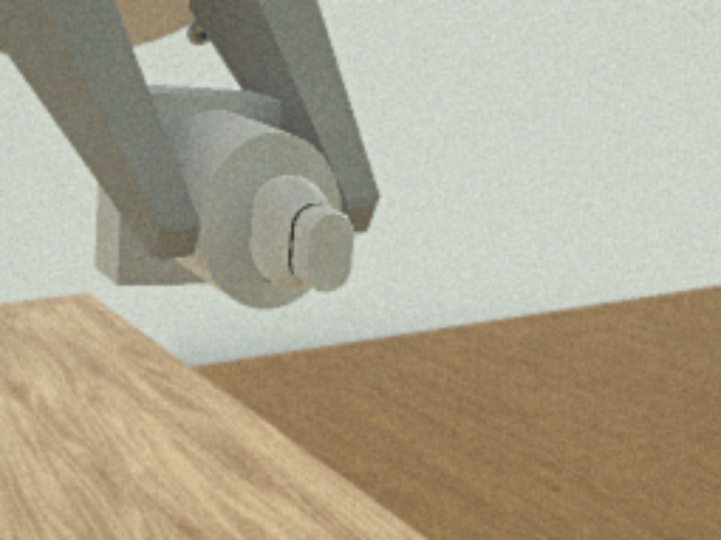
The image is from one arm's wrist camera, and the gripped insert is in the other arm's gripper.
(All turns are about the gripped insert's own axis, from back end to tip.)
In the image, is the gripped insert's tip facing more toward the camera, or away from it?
Toward

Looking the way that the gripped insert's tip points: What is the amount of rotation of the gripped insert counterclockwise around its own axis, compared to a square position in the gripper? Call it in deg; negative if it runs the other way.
7
